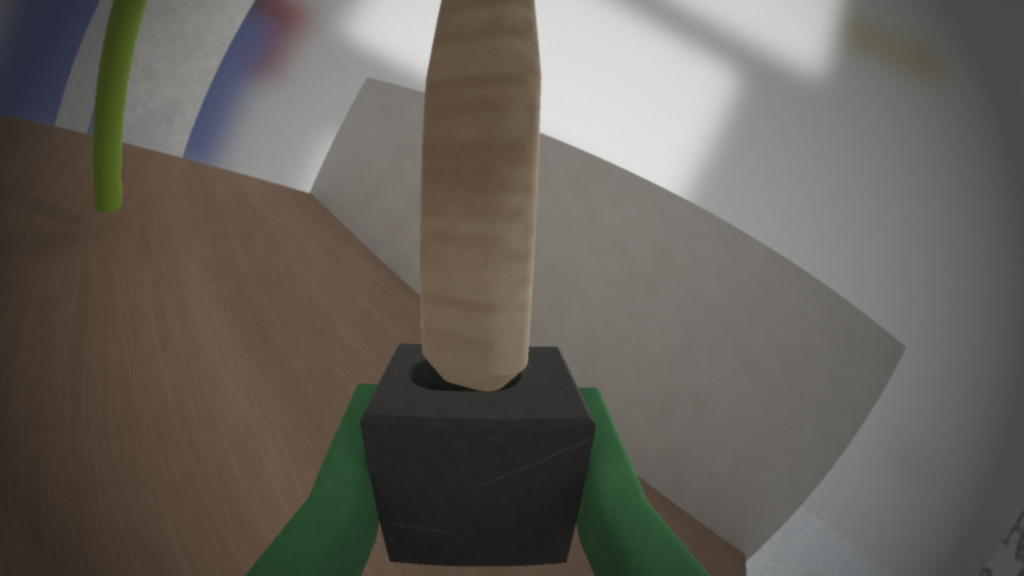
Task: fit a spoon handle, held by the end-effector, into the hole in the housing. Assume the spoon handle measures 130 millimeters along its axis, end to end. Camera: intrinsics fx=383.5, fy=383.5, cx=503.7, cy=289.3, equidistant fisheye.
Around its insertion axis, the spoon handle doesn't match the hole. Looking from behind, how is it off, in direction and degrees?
Clockwise by 27°
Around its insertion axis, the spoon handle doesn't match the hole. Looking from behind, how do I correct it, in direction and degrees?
Counter-clockwise by 27°
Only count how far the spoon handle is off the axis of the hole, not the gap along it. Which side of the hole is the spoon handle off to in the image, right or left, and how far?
Right, 1.5 mm
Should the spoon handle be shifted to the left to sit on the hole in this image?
Yes
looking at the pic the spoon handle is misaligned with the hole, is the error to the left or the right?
to the right
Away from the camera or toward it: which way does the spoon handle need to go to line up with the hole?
away
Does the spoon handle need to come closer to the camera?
No.
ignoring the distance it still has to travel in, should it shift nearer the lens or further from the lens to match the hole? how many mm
further from the lens, 14.3 mm
